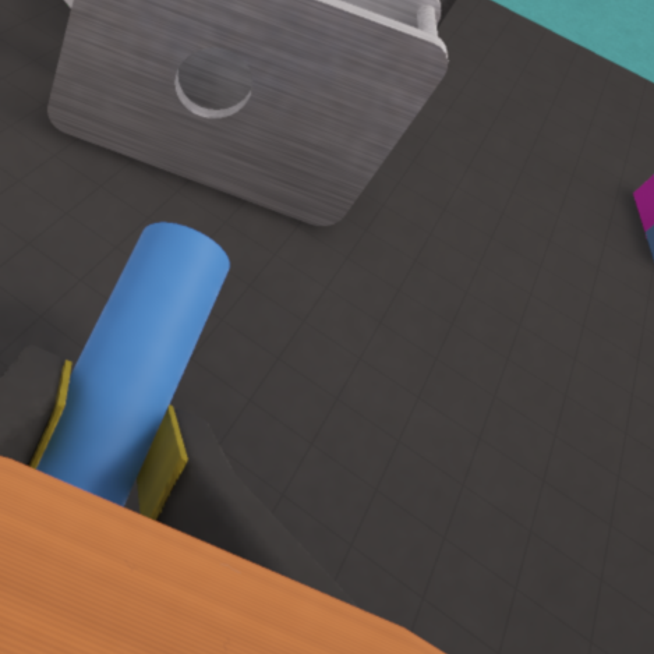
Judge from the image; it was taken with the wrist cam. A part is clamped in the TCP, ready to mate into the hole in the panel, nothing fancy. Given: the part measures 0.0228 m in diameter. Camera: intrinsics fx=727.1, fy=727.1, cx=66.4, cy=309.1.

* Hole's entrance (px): [213, 84]
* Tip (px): [184, 251]
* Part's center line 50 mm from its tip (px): [99, 432]
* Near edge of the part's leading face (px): [189, 227]
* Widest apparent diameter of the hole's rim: 77 px
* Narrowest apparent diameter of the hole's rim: 70 px
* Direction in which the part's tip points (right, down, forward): [0.44, -0.83, 0.34]
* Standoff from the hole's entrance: 82 mm
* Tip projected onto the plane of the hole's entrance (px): [228, 84]
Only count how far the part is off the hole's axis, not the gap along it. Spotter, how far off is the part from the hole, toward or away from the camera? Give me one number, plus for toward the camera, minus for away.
+1 mm
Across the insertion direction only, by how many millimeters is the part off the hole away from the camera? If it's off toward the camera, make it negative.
-1 mm
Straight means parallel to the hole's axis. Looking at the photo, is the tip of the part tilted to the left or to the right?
To the right.
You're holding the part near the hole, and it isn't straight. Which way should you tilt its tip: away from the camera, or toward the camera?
away
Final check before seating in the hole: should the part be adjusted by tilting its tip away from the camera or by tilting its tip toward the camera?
It should be adjusted by tilting its tip 20° away from the camera.
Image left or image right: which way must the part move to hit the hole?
Image left
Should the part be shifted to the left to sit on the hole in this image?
Yes
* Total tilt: 21°
